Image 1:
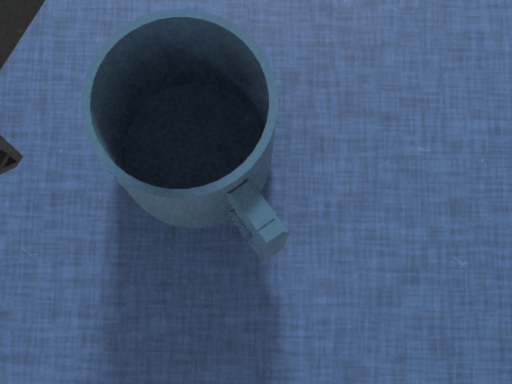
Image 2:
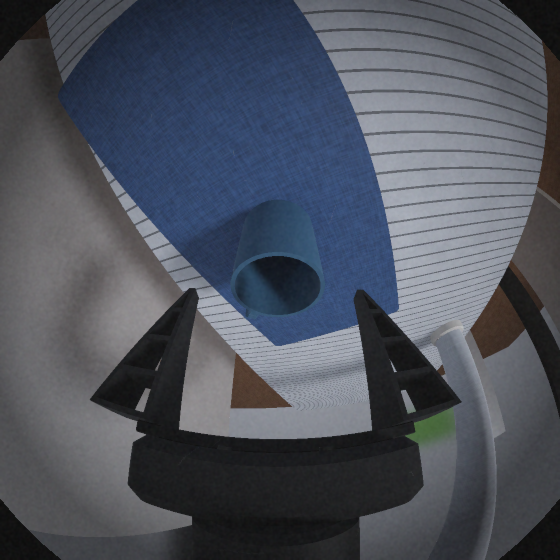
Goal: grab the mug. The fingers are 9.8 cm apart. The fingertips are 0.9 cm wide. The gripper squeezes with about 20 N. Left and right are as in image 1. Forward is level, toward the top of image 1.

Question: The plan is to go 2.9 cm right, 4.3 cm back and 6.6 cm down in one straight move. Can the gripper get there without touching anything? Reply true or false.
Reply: false
